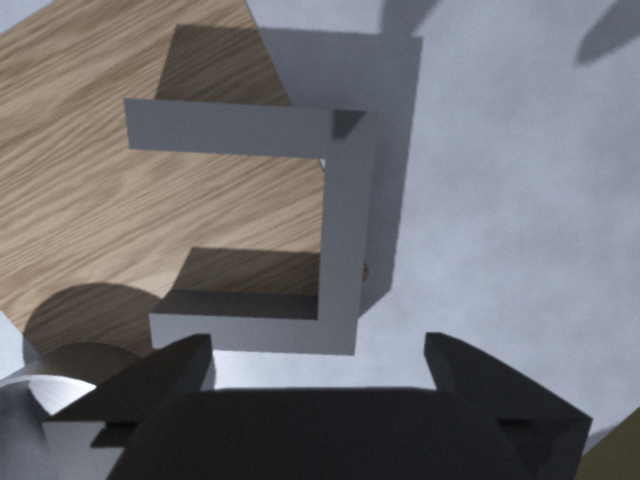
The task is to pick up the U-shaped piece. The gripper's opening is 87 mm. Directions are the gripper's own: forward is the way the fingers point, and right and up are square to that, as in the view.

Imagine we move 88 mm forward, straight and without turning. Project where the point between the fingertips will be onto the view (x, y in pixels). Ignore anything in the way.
[318, 262]

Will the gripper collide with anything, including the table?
No

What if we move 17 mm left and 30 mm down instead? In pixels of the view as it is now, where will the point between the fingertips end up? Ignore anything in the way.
[279, 401]

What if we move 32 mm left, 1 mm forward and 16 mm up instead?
[237, 307]

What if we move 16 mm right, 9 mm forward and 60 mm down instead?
[350, 437]

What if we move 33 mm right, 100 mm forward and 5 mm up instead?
[366, 249]
